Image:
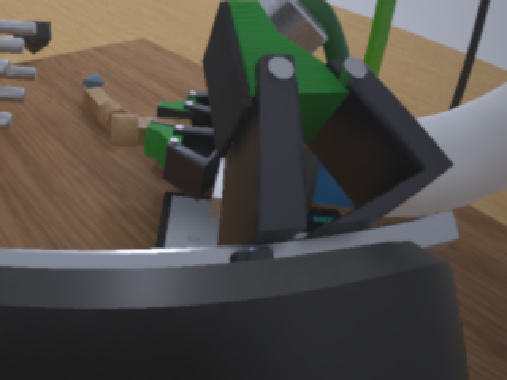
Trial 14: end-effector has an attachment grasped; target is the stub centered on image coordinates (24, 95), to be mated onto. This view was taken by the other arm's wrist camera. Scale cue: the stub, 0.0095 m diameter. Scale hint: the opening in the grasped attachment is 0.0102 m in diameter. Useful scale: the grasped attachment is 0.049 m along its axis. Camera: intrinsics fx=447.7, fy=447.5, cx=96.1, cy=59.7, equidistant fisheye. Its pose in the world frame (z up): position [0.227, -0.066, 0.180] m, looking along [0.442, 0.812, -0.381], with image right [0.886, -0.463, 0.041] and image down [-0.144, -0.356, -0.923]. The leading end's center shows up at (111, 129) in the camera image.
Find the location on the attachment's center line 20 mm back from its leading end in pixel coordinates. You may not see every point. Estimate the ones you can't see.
(144, 131)
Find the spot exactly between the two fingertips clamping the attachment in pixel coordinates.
(152, 127)
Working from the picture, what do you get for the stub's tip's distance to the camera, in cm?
28.0 cm
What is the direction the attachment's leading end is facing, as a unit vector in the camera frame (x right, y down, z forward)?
[-1.00, -0.04, 0.08]
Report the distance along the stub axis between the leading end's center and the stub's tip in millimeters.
55.5 mm
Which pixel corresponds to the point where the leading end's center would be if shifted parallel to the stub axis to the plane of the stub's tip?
(23, 121)
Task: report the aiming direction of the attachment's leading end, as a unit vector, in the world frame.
[-0.84, 0.54, -0.03]
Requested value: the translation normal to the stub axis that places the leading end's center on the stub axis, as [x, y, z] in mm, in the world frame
[2.3, 3.6, 16.3]
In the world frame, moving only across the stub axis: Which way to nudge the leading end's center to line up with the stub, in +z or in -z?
+z
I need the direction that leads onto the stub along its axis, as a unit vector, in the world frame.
[-0.84, 0.54, 0.00]
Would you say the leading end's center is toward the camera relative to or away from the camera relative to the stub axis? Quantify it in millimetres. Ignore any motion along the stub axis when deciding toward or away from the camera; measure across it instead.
Can't tell exactly from this view: somewhere between 7.0 mm toward and 11.0 mm away. A closer look or another angle would help.
